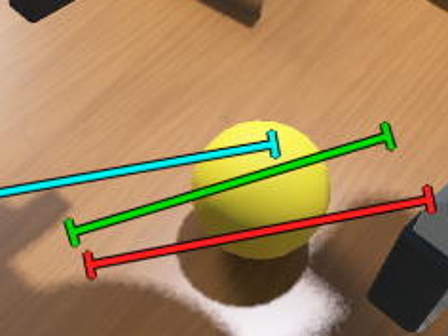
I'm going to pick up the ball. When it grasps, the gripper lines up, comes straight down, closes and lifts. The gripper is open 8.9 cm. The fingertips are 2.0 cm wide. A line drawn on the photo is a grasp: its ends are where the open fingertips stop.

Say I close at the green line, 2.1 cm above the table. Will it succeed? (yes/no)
yes
